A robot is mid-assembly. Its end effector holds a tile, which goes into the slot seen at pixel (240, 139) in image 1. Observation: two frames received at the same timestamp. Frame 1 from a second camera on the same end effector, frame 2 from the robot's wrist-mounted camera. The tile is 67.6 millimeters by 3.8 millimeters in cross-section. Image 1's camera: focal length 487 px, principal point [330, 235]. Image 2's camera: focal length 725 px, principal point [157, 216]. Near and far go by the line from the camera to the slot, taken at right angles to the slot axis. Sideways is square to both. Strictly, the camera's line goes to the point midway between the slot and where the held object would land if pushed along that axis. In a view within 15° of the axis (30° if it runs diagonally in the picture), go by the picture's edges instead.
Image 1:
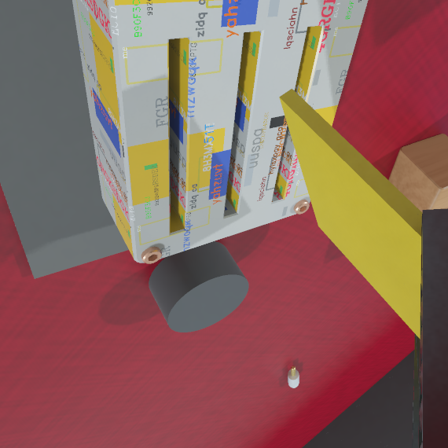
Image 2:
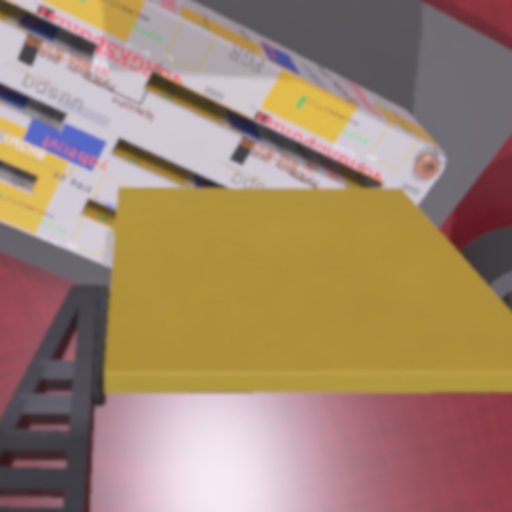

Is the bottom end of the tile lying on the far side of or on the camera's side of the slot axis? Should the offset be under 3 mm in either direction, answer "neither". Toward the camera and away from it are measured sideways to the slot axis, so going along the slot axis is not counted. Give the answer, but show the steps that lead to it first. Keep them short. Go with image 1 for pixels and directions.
Image 1: leading end at [307, 170], slot at [240, 139]
Image 2: leading end at [259, 194], slot at [230, 198]
Let g be the gap along the axis, d the offset away from image 1's camera, and s the offset to the right in image 1
s ≈ 9.8 mm
In image 1 it looks 19.1 mm out along the axis: 0.75 g + 0.67 d - 0.03 s = 19.1
In image 2 it looks 7.0 mm across the axis (right is positive): 1.0 d + 0.02 s = 7.0
Solving: g = 19.8 mm, d = 6.8 mm
Final answer: Far side
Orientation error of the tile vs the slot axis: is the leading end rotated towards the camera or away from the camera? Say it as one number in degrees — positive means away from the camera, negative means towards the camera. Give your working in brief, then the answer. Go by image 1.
Leading end at [307, 170]
30 mm back along its center line: [371, 238]
If it were straight, that would be at [366, 241]
The difference has a component of 1.8 px away from the camera
At about 1.46 px/mm, that's 1.8 / 1.46 = 1.2 mm
Its back end leans asin(1.2 / 30) = 2° that way, so its leading end points towards the camera
Final answer: -2
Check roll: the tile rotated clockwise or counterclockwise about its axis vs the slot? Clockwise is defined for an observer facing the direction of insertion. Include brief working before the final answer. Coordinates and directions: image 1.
Across its leading end, its midline runs from [302, 174] to [312, 167]
Matched to the slot, that would run from [302, 172] to [312, 169]
So it's rolled about 25° counterclockwise
Final answer: Counterclockwise
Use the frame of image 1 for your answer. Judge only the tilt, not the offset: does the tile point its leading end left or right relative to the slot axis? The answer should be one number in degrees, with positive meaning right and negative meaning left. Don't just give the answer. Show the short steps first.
Leading end at [307, 170]
30 mm back along its center line: [371, 238]
If it were straight, that would be at [366, 241]
The difference has a component of 6.1 px right
At about 3.65 px/mm, that's 6.1 / 3.65 = 1.7 mm
Its back end leans asin(1.7 / 30) = 3° that way, so its leading end points left
Final answer: -3
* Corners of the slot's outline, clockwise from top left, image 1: [244, 33], [262, 31], [237, 213], [224, 217]
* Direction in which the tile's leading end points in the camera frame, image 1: [-0.61, -0.68, 0.41]
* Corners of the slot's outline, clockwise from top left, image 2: [118, 137], [343, 241], [333, 255], [110, 154]
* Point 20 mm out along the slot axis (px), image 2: [237, 234]
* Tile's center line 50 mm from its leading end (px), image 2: [302, 302]
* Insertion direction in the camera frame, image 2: [0.01, -0.46, 0.89]
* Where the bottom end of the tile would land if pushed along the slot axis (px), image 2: [250, 161]
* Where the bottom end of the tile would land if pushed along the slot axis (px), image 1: [274, 131]
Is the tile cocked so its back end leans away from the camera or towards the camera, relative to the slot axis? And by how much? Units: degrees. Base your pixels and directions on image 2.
Towards, 3 degrees
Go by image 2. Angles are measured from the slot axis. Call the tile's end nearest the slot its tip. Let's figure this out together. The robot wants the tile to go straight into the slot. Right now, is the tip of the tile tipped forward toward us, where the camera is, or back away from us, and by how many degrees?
Back away from us, 3 degrees.
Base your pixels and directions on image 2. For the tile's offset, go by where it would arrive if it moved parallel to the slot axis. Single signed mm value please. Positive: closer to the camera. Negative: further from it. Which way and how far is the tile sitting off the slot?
9.3
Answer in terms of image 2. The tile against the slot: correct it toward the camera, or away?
away
